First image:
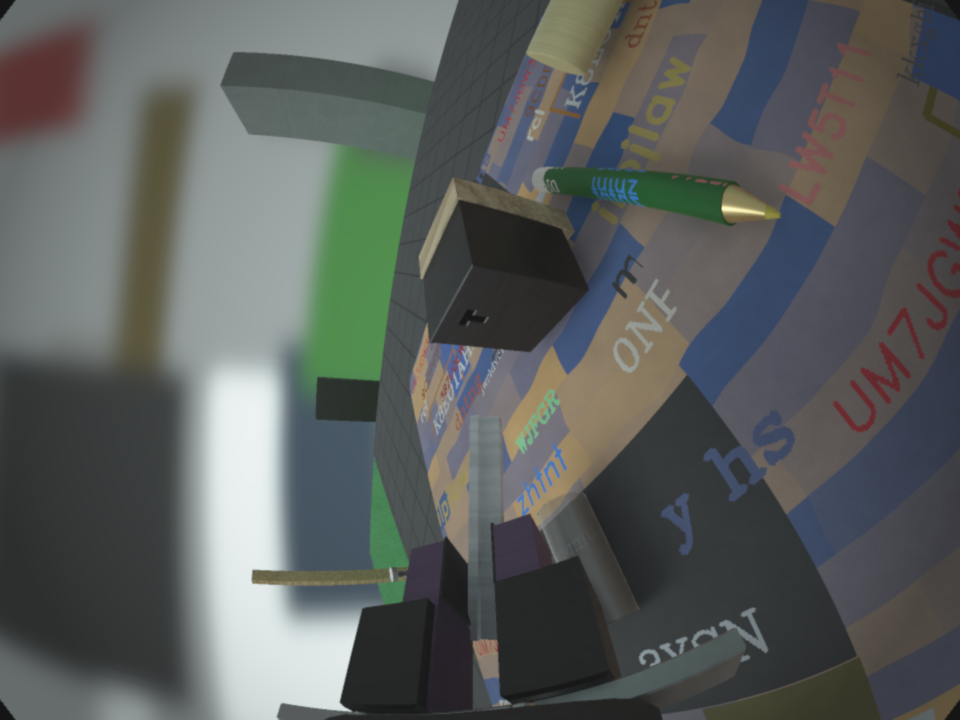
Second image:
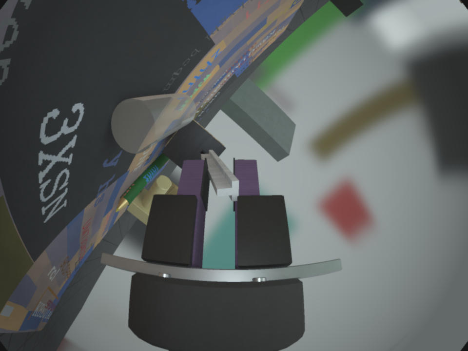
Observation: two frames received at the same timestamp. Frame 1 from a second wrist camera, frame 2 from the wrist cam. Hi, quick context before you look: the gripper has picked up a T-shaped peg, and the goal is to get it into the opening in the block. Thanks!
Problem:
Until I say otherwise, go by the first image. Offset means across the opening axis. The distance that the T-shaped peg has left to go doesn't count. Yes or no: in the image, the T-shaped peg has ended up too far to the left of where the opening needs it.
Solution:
Yes
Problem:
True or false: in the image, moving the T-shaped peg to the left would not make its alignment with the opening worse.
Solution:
False
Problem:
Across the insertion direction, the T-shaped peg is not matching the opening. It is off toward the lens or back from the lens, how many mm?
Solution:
Back from the lens, 4.3 mm.
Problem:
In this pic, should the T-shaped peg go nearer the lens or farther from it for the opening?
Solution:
Nearer
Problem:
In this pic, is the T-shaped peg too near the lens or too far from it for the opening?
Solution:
Too far
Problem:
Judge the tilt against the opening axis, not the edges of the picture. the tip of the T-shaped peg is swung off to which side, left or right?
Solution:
right
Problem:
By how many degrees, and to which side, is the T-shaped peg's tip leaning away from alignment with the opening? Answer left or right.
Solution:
8.9 degrees, right
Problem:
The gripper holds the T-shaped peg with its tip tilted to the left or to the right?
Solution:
The tip is tilted to the right.
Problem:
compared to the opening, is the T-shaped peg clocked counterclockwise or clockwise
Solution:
counterclockwise
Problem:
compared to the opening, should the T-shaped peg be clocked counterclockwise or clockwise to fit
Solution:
clockwise
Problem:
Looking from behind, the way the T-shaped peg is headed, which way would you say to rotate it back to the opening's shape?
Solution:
Clockwise.
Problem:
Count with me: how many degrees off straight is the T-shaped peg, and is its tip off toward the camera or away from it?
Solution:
3.6 degrees, away from the camera.
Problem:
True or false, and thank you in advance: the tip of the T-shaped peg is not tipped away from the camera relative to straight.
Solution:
False
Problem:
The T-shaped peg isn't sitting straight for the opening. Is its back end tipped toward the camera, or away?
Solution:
Toward
